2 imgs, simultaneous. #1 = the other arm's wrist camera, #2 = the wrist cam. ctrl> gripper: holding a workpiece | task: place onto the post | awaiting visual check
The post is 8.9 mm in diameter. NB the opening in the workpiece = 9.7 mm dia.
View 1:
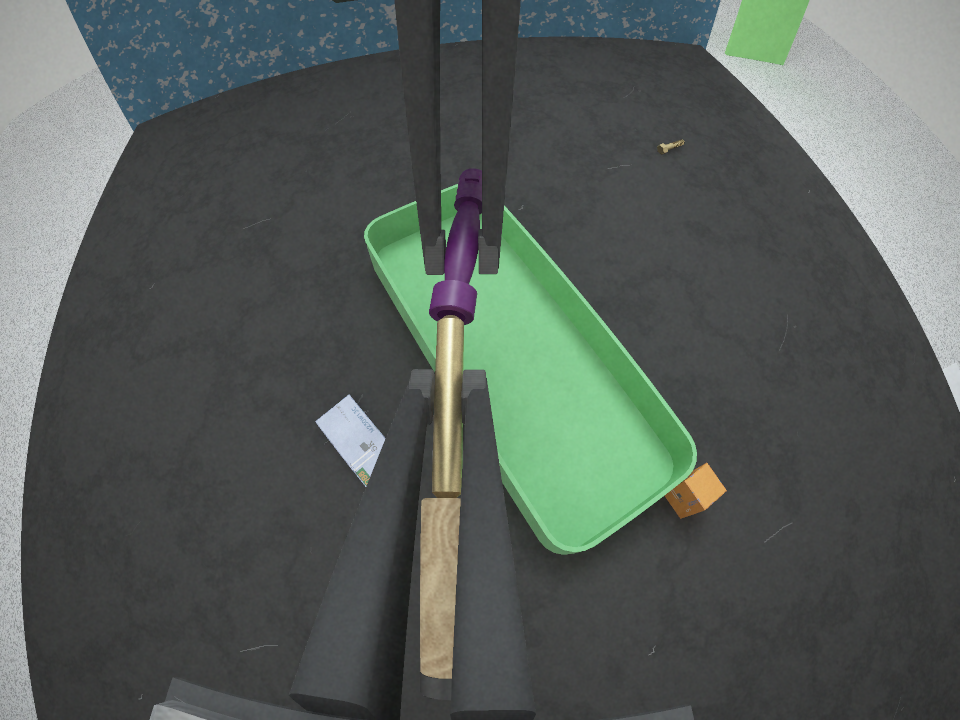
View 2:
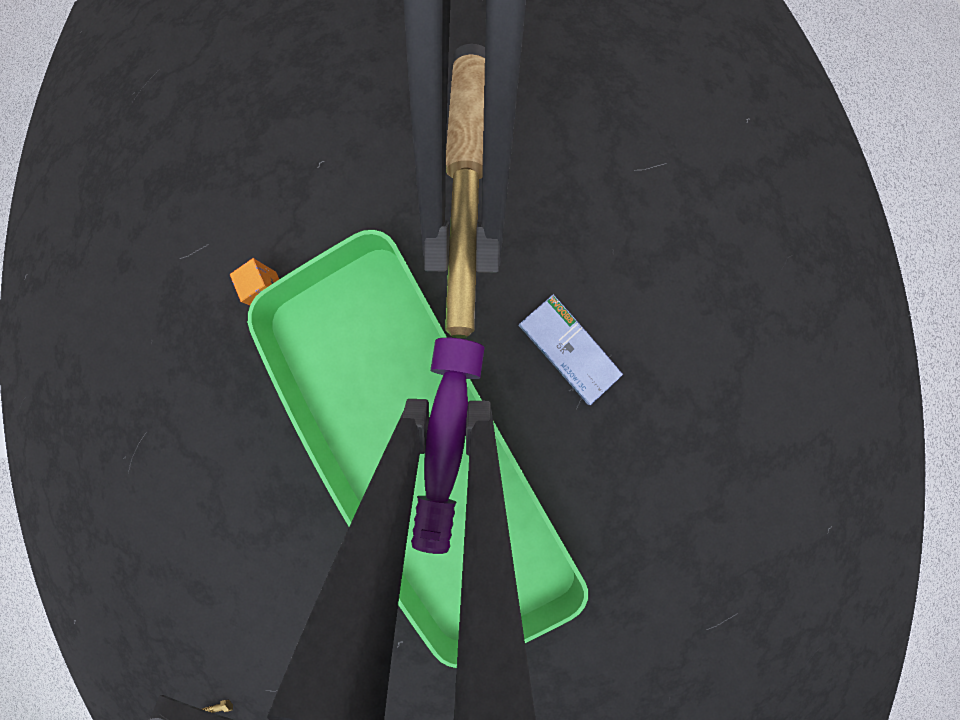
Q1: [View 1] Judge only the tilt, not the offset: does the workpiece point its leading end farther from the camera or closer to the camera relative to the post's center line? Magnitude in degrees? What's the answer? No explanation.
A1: Farther, 1°
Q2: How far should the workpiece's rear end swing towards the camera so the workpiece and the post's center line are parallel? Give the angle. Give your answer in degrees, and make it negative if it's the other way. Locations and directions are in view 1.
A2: -1
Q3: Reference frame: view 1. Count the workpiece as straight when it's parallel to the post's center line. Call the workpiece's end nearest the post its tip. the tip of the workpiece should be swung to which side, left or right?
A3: right
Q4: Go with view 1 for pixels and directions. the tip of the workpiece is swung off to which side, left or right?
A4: left
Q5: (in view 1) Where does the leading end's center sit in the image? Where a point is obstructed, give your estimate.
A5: [451, 316]
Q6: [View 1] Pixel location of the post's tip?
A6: [450, 318]
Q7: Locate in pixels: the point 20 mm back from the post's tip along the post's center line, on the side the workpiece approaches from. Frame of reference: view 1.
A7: [452, 267]
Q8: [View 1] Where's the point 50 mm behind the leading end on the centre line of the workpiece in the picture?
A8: [470, 203]
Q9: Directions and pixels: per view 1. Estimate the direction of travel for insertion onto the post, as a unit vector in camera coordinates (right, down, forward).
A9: [0.00, 0.93, -0.37]
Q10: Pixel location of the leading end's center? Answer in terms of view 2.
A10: [459, 343]
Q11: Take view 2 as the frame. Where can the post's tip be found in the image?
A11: [459, 336]
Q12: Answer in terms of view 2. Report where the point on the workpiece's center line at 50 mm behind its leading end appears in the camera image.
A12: [436, 504]
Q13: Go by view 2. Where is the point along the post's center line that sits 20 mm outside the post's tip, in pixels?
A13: [457, 401]
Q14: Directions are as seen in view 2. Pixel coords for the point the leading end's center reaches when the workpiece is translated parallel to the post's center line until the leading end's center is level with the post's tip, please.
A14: [460, 337]
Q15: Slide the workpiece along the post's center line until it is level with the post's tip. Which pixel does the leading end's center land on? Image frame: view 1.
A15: [451, 321]
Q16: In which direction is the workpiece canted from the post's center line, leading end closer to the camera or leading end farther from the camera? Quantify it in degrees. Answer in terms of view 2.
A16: 0°
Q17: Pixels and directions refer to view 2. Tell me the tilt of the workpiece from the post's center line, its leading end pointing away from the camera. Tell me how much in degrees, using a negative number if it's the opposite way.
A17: 0
